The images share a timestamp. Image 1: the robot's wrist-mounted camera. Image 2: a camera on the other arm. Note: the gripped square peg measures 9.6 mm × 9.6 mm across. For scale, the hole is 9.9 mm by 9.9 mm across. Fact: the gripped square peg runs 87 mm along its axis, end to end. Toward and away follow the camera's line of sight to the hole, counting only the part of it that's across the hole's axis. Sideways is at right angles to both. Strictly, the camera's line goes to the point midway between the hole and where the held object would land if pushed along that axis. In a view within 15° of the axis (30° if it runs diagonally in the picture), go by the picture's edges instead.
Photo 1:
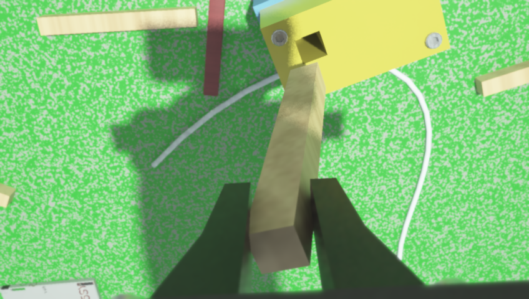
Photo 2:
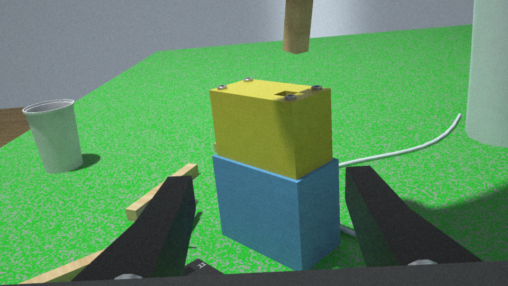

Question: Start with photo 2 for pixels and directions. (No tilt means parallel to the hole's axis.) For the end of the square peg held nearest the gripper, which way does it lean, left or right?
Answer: right
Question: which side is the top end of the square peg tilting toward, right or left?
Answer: right
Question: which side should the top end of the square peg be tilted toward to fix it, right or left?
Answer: left
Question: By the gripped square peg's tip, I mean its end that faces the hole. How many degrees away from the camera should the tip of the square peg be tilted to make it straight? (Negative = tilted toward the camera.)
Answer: -6°
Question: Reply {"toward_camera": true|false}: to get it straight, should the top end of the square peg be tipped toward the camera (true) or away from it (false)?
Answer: {"toward_camera": false}
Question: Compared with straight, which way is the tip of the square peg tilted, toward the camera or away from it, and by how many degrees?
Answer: Away from the camera, 6°
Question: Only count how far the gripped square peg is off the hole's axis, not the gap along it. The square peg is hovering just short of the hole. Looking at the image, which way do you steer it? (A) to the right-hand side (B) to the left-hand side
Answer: B
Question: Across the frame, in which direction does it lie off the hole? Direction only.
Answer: right
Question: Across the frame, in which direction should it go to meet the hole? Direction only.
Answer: left
